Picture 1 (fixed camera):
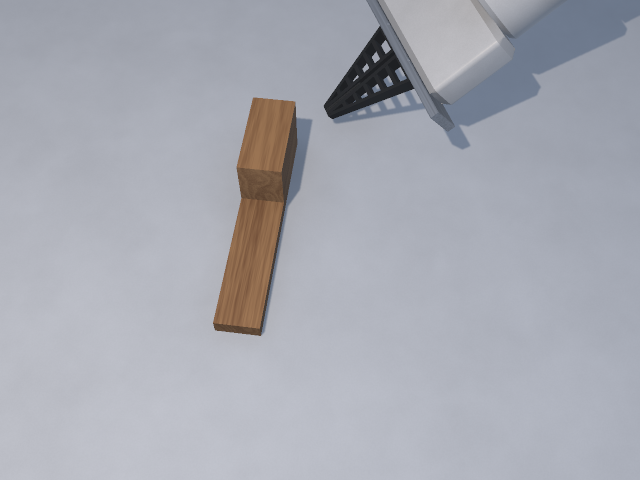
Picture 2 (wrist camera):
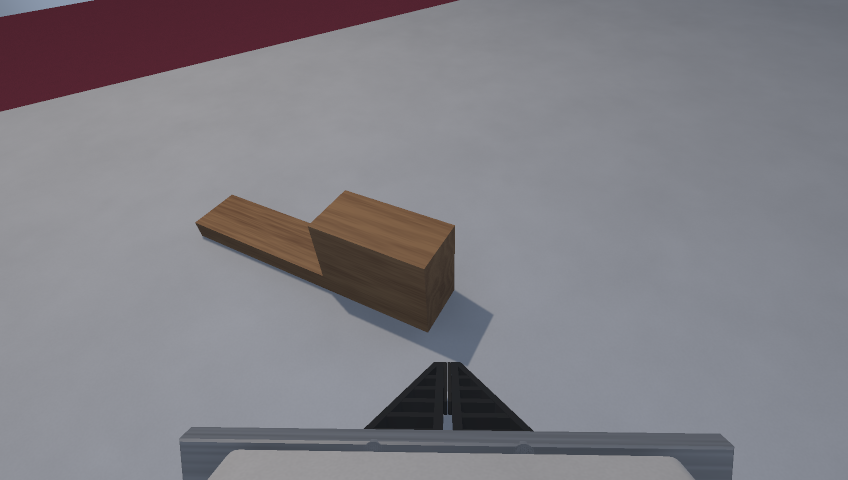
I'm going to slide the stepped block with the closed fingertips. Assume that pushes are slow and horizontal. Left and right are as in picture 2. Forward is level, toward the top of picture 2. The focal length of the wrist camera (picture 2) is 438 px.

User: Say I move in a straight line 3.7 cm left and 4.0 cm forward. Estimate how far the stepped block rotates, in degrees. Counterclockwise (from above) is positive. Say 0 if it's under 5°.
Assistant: 0
